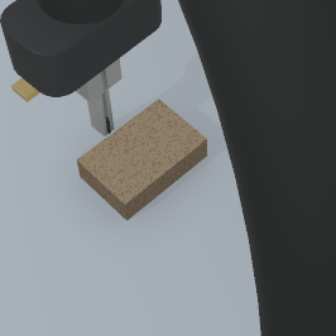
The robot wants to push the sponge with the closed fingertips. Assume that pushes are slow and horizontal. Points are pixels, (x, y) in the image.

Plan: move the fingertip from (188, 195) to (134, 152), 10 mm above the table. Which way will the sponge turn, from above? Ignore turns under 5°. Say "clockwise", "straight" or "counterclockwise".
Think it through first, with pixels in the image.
In the image, it goes mostly left.
The center of mass is at (143, 158).
The push's line passes through the center of mass.
Pushing left, through the center of mass, slides it with almost no turn.
Answer: straight
